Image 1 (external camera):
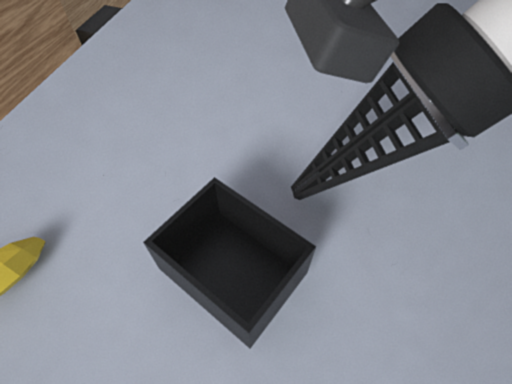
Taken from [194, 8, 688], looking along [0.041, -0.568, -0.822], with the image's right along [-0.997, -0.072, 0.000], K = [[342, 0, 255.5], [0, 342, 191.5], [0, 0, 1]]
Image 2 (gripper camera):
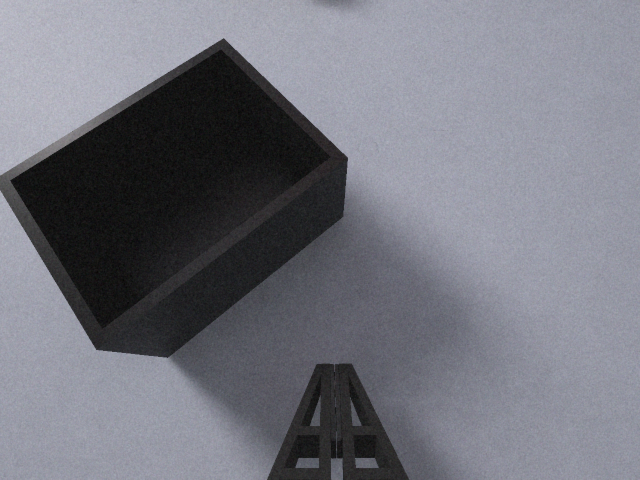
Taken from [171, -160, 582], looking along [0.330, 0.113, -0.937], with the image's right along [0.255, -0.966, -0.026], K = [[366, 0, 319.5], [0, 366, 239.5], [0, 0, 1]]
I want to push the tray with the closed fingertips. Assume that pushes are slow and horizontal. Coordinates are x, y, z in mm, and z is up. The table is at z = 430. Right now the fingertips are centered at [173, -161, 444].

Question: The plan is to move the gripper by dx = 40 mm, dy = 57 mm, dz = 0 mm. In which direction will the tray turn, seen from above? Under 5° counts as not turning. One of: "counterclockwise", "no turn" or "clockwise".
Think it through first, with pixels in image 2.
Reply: The push goes from [334, 372] to [221, 232].
In image 2, it goes mostly up.
The center of mass is at [199, 206]. Projected to the push's height, it's at [203, 211].
The push's line passes through the center of mass.
Pushing up, through the center of mass, slides it with almost no turn.
Answer: no turn
